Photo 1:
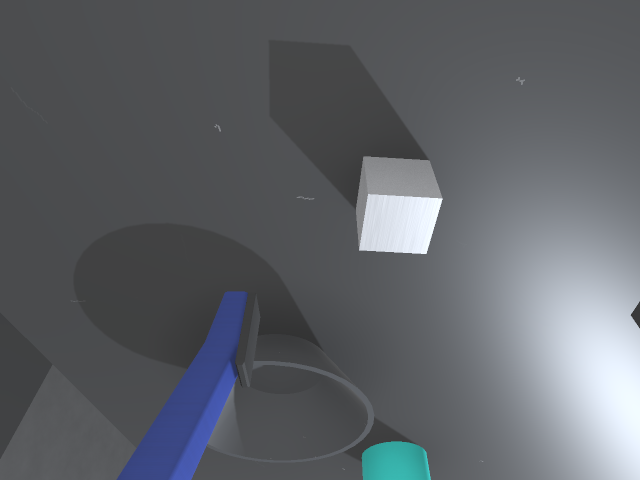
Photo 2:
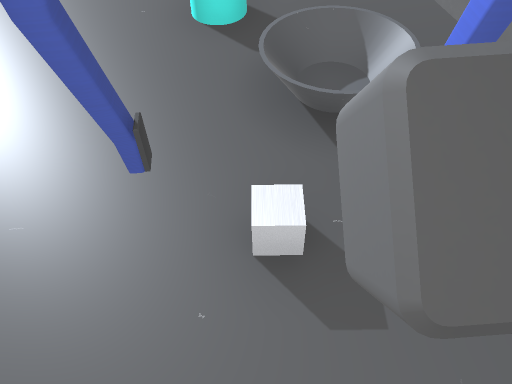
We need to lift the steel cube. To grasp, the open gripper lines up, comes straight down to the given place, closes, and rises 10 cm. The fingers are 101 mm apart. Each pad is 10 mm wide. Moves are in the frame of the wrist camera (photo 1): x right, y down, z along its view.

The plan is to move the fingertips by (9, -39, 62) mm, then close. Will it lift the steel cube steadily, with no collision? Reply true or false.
true
